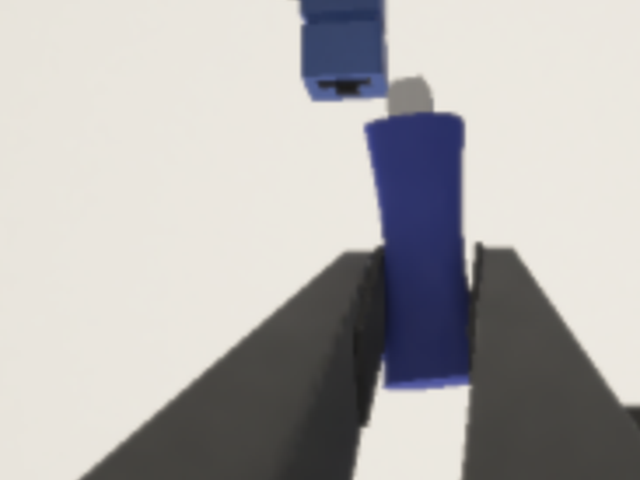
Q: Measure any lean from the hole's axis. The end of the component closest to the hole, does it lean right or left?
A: It leans left.
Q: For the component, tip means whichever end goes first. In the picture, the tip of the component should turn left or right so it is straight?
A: right
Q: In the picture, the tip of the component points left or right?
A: left
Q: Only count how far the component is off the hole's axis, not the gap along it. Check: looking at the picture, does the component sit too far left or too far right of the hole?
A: Too far right
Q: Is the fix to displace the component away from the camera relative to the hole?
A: Yes
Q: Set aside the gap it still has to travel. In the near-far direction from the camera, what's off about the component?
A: It's too near the camera.
